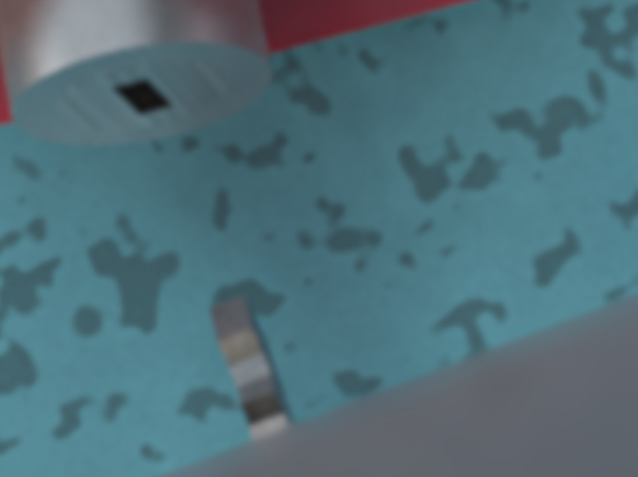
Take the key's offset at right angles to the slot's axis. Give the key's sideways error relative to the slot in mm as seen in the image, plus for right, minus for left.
+3.2 mm
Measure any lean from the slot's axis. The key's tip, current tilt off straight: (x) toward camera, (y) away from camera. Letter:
y
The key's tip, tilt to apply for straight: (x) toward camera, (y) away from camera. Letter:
x
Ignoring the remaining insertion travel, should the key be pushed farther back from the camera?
Yes.
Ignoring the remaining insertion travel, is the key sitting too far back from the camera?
No.
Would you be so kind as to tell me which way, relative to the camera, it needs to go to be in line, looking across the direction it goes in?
Away from the camera
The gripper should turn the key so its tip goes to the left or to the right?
So the tip goes to the right.
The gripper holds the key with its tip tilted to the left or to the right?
The tip is tilted to the left.
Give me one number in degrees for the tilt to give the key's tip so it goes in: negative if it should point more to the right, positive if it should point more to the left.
-7.5°
